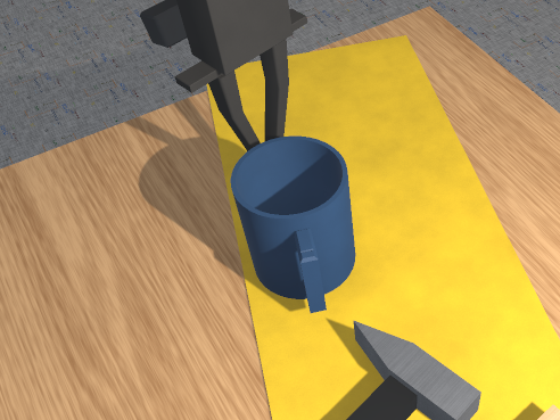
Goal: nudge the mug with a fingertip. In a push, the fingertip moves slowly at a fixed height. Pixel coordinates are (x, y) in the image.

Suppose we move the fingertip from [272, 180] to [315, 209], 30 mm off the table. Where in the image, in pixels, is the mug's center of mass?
[300, 231]

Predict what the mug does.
It slides, and turns clockwise by about 10° (seen from above).
